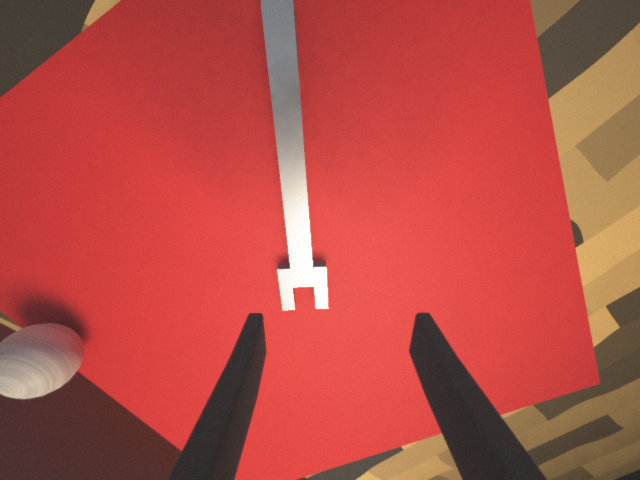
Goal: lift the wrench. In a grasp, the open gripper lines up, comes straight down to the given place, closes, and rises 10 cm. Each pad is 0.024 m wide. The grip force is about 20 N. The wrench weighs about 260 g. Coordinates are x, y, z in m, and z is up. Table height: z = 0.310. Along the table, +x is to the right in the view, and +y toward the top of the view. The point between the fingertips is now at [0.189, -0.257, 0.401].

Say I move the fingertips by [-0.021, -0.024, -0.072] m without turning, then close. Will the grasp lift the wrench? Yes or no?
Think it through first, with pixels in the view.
Open fingertips: [253, 285] and [346, 285]
Their height above the table: 0.018 m
Way in: clear.
Between the pads: nothing. They close 0.009 m short of it.
Answer: No

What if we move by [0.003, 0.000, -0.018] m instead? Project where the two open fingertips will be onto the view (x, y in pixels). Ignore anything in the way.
[276, 308] and [407, 308]

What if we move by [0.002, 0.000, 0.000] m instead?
[268, 334] and [415, 333]
